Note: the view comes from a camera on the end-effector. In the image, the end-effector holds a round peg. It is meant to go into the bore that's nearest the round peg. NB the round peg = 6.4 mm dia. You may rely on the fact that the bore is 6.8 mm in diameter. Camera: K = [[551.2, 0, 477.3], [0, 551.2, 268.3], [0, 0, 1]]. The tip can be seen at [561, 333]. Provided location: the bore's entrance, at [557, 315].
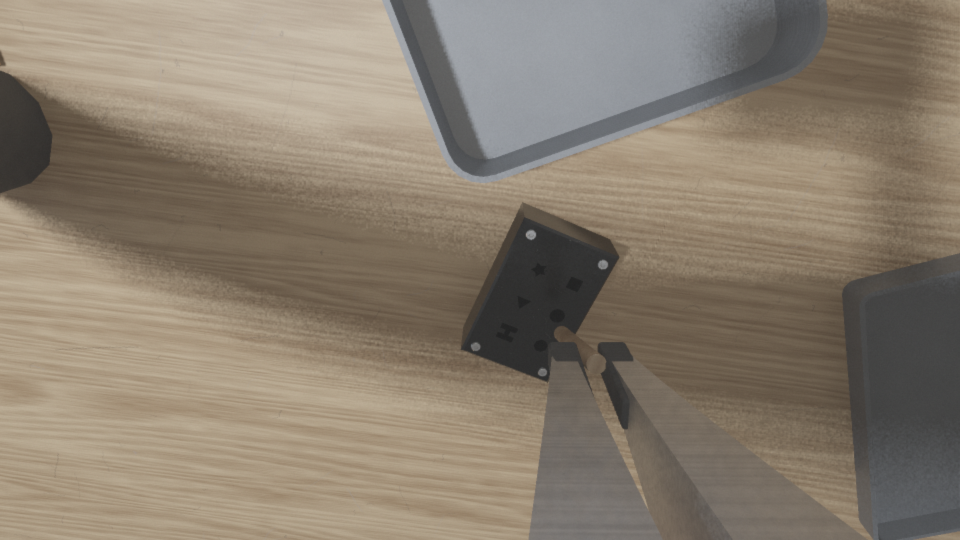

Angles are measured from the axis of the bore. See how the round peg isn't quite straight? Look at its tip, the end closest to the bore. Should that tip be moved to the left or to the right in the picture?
Right
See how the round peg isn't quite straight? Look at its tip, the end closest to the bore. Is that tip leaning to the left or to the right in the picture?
Left
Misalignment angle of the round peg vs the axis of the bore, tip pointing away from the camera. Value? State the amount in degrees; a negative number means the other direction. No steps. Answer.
19
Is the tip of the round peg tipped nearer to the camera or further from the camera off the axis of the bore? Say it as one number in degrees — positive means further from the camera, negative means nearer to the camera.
19
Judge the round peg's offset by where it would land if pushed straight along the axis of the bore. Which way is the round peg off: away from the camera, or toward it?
toward
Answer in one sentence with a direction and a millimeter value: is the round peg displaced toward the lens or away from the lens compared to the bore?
It is displaced 1.6 mm toward the lens.
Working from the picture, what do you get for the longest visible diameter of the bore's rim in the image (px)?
15
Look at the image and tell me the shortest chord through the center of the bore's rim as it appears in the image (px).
13
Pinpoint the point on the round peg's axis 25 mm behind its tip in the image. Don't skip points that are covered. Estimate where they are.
[574, 345]
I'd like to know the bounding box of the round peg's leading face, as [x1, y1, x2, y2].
[554, 325, 569, 341]
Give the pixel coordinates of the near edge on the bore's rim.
[555, 309]
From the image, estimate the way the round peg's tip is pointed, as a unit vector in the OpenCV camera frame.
[-0.04, -0.05, 1.00]
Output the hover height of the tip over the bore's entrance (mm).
18.6
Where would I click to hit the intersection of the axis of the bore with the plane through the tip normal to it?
[561, 336]
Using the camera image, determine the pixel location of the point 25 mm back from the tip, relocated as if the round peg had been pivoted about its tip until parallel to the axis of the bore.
[568, 366]
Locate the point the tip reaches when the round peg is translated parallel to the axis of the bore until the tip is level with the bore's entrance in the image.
[557, 312]
